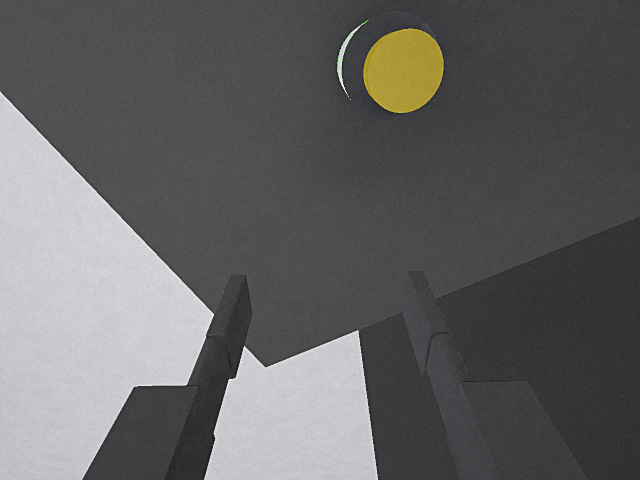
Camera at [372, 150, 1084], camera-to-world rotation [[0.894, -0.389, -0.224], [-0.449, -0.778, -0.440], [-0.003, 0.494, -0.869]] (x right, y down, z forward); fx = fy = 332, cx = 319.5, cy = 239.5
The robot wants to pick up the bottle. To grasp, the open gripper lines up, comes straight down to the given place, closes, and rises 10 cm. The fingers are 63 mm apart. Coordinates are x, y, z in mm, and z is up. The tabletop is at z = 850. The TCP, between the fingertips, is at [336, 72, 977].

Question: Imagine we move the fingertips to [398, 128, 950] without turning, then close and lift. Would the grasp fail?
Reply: Yes
